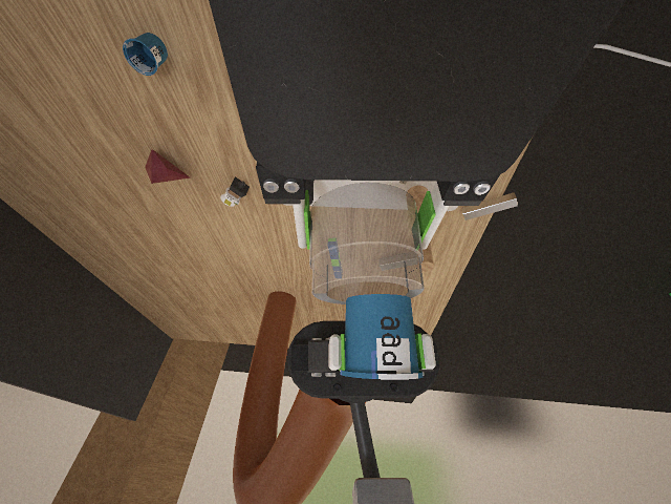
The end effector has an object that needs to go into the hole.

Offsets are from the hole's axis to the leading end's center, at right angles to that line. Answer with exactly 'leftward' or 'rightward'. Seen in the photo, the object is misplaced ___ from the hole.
rightward
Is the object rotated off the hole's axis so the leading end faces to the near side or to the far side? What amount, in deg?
near side, 4°
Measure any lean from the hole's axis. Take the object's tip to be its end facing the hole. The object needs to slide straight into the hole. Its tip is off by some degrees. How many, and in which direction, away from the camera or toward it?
4 degrees, toward the camera.
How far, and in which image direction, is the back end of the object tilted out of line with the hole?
2° to the left
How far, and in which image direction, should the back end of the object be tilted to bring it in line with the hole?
2° to the right
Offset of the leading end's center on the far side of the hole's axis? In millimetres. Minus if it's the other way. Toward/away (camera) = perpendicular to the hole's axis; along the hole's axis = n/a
-1.0
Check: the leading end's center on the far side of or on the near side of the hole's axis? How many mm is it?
near side, 1.0 mm
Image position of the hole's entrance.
[366, 293]
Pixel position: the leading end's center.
[377, 299]
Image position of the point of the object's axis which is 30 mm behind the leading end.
[380, 367]
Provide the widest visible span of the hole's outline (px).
82 px
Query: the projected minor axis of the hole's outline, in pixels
20 px
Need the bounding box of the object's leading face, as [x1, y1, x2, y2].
[346, 294, 410, 303]
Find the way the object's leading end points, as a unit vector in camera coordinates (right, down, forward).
[0.02, -0.96, 0.29]
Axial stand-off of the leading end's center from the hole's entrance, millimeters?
3.4 mm
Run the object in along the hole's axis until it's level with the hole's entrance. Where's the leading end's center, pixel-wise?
[377, 292]
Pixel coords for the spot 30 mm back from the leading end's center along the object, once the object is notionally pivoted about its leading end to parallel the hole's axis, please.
[382, 367]
